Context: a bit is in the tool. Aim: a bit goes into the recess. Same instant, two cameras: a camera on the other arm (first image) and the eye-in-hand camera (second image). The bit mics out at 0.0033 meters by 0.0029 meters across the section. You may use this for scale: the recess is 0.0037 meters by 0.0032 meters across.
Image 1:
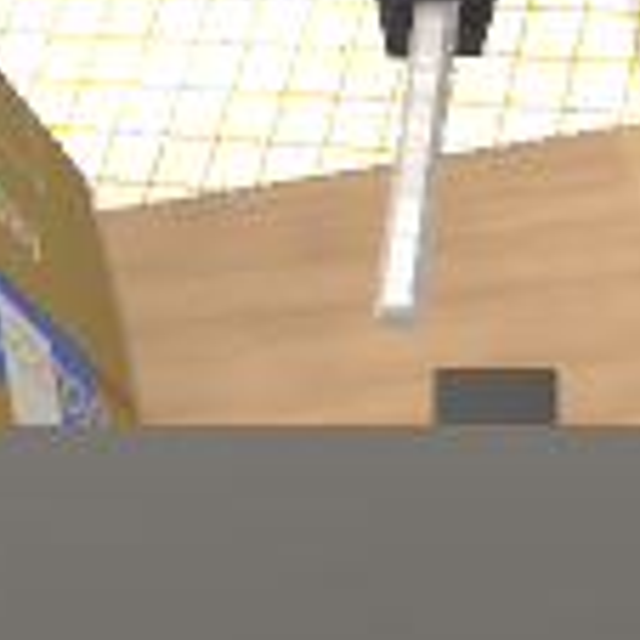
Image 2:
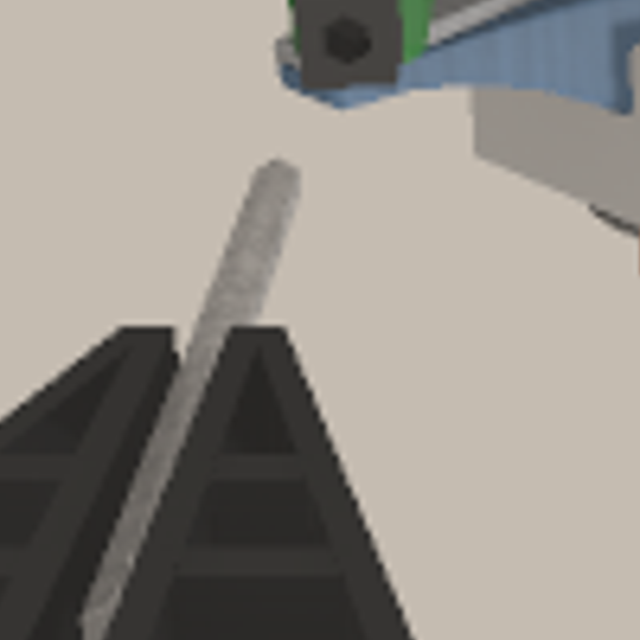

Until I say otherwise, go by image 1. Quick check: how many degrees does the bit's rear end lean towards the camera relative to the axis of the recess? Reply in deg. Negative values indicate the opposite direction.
0

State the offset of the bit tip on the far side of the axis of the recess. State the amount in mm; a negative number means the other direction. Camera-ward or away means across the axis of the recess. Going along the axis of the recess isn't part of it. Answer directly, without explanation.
4.0

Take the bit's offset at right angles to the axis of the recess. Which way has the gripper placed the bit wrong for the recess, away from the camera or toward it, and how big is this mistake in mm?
Away from the camera, 4.0 mm.

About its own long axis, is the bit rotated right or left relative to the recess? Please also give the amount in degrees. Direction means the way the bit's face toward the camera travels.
Unclear from this view: probably between 30° left and 1° right. I'd look again from closer, or from another side.
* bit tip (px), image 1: (397, 318)
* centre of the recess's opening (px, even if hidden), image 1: (493, 398)
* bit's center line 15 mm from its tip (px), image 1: (420, 143)
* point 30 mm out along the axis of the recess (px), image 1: (485, 37)
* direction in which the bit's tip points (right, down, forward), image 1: [-0.09, 0.85, -0.52]
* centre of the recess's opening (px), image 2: (346, 40)
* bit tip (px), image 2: (278, 179)
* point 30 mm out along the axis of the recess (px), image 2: (289, 262)
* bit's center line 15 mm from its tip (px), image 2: (243, 278)
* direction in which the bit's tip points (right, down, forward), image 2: [0.00, -0.24, 0.97]
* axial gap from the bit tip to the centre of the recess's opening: 8.7 mm
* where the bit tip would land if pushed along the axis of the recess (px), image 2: (295, 120)
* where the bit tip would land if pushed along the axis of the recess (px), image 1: (395, 432)
